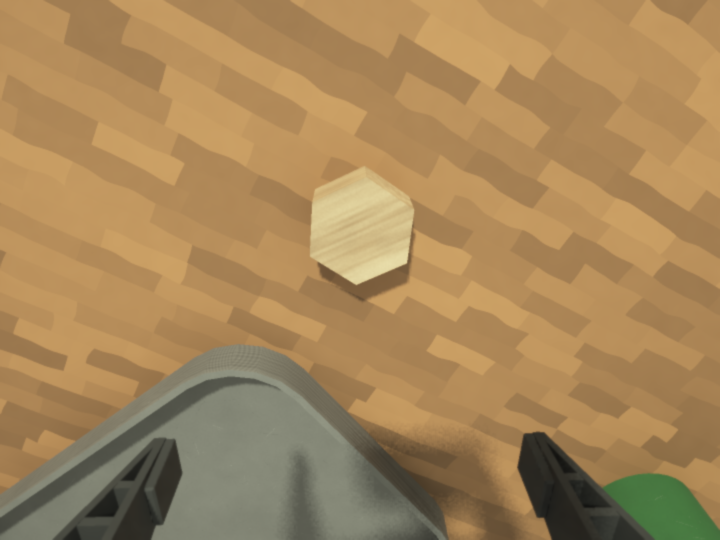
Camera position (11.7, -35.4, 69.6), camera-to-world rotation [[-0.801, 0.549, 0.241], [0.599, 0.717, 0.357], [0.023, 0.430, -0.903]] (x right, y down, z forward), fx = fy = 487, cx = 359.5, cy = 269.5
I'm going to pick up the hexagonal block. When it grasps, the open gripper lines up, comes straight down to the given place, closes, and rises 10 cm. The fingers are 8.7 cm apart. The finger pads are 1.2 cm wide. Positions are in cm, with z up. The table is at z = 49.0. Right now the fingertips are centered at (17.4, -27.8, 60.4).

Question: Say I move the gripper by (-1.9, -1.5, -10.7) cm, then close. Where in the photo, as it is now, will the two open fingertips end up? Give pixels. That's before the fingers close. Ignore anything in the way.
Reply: (262, 223) and (462, 222)

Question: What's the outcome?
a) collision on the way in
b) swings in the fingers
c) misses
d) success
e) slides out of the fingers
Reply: d
